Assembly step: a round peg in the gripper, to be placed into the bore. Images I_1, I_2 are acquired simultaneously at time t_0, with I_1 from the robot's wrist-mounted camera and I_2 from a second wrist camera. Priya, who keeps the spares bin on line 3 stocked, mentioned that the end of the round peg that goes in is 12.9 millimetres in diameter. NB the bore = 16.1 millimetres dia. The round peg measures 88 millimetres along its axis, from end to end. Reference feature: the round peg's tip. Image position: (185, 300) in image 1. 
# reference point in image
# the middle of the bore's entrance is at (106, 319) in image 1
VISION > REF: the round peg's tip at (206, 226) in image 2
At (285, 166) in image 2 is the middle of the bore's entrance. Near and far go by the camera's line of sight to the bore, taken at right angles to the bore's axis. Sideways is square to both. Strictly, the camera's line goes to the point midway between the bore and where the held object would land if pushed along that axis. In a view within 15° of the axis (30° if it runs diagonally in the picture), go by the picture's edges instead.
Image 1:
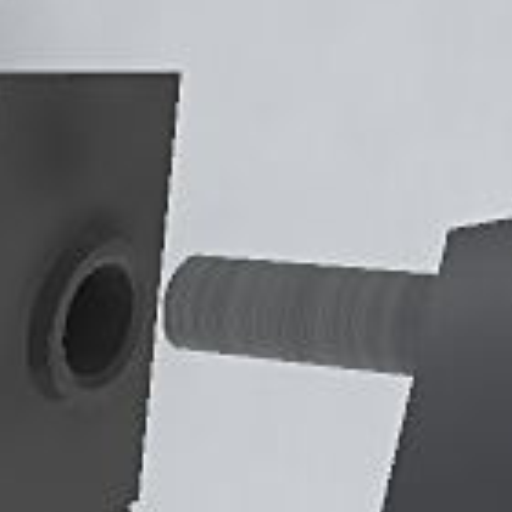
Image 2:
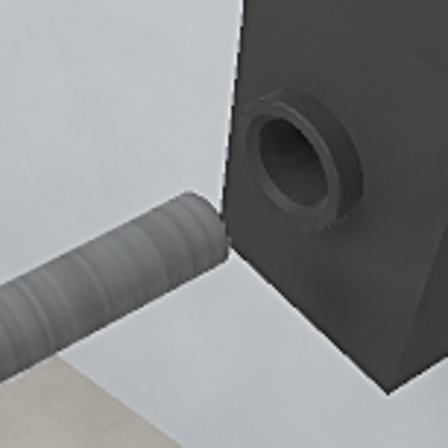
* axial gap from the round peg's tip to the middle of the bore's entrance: 16.6 mm
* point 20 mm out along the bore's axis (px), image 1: (202, 330)
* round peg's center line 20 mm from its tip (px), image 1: (288, 310)
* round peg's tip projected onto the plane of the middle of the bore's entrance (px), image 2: (284, 185)
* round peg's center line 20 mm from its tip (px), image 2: (105, 278)
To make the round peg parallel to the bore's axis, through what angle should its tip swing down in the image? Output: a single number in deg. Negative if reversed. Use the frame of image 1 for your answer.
0
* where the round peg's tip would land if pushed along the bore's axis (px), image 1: (106, 292)
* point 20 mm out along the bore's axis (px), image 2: (189, 215)
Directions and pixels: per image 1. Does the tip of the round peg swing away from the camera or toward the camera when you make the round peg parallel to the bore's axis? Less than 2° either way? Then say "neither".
neither
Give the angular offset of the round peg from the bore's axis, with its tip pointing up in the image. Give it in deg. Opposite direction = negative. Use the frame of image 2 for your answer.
0
